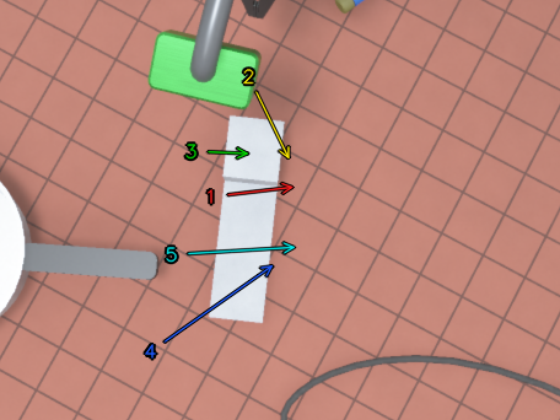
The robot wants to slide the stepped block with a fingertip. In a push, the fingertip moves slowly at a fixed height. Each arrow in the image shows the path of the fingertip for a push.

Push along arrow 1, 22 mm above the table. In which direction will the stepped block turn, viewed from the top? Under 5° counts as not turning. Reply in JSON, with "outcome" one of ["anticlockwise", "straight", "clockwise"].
{"outcome": "straight"}
